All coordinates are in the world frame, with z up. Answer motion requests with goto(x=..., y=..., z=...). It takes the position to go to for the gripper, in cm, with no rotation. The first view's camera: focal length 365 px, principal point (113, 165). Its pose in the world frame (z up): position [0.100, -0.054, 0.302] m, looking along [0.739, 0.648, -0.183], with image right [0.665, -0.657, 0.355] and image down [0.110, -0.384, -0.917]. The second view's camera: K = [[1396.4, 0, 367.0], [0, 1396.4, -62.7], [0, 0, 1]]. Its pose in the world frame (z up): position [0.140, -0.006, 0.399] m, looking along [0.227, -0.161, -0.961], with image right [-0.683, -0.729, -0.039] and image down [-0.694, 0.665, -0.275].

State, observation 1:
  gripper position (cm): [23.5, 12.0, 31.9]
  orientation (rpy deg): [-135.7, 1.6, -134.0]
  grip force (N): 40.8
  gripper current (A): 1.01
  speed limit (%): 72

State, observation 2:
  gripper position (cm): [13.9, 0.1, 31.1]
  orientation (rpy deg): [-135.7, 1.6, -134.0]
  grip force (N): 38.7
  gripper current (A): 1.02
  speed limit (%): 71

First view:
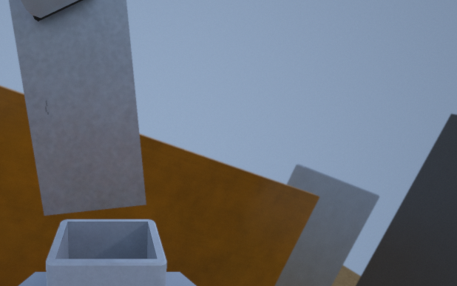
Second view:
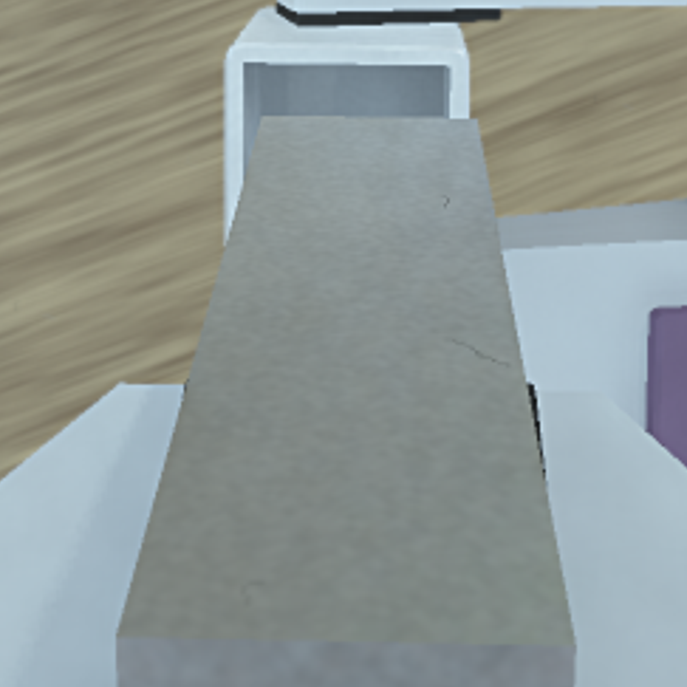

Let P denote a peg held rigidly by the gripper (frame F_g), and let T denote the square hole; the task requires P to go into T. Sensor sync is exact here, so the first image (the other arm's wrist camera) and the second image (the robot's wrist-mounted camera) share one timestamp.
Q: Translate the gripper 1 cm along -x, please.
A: goto(x=12.9, y=0.1, z=31.1)
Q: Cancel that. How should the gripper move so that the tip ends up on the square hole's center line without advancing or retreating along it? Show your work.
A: Now at [13.9, 0.1, 31.1]
Move by [0.3, 0.0, 0.1]
x: 13.9 + 0.3 = 14.2
y: 0.1 + 0.0 = 0.1
z: 31.1 + 0.1 = 31.2
Answer: goto(x=14.2, y=0.1, z=31.2)
